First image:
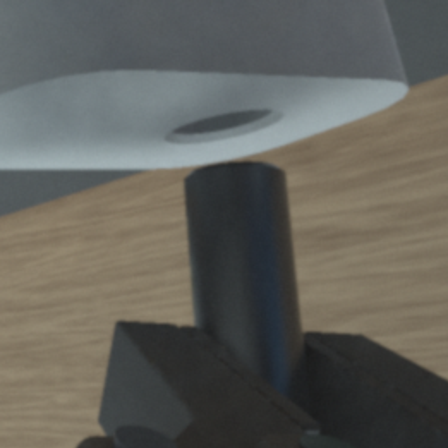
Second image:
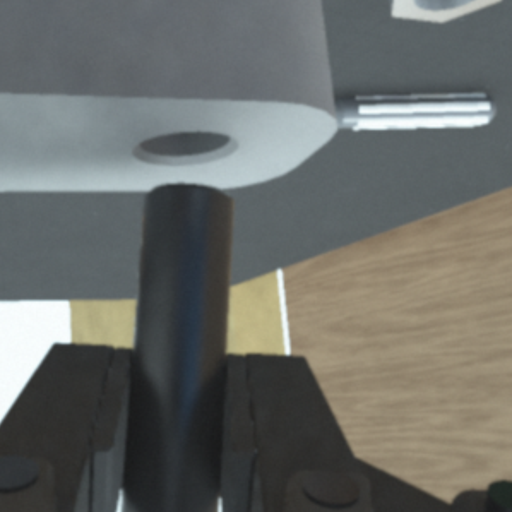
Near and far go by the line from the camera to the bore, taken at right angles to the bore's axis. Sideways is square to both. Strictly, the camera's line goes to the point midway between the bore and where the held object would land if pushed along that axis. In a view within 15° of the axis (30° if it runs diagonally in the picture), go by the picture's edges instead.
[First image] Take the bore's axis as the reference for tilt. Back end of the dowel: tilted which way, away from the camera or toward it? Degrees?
Toward the camera, 4°

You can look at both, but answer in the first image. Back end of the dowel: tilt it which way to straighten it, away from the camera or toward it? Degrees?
Away from the camera, 4°

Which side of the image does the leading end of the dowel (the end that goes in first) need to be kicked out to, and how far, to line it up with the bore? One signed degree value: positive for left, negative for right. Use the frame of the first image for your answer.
7°
